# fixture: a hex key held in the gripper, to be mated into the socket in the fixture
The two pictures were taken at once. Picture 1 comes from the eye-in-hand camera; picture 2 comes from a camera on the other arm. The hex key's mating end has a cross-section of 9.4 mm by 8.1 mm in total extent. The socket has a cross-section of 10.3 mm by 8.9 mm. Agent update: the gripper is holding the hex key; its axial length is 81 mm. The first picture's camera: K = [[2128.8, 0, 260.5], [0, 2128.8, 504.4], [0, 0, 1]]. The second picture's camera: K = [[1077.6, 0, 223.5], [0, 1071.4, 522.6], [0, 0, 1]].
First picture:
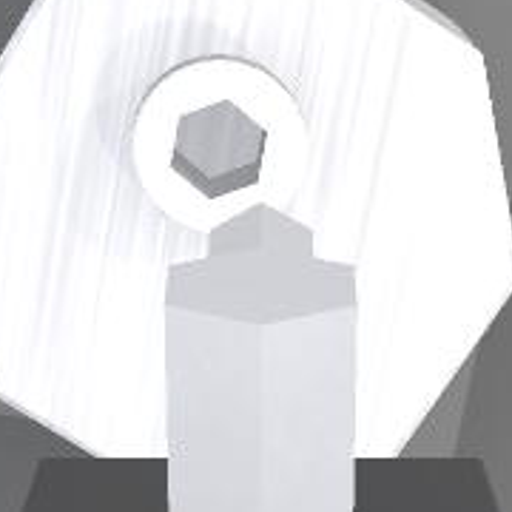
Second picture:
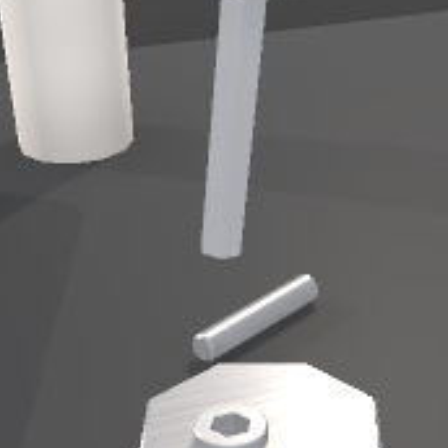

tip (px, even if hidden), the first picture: (261, 254)
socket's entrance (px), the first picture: (218, 149)
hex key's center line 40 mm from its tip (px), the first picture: (261, 472)
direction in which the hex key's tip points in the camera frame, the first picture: [0.00, -0.45, 0.89]
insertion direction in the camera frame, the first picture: [-0.02, -0.34, 0.94]
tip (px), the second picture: (220, 251)
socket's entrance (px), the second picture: (230, 424)
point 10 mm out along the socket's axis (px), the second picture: (229, 388)
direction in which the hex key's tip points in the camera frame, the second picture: [-0.09, 0.79, 0.61]
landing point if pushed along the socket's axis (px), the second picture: (226, 416)
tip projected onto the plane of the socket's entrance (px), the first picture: (251, 156)

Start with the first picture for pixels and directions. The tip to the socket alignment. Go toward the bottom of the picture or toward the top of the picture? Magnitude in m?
up, 0.0007 m

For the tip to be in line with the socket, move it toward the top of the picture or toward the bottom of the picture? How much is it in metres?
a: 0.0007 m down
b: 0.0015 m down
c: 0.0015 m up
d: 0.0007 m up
d

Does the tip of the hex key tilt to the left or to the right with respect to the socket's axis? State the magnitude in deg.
right, 1 degree

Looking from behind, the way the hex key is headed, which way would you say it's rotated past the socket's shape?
Counterclockwise.

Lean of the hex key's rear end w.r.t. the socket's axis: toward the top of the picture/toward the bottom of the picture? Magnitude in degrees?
down, 7 degrees

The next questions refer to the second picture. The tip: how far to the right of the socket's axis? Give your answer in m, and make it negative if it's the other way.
-0.0010

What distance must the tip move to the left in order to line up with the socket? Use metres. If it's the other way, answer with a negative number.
-0.0010
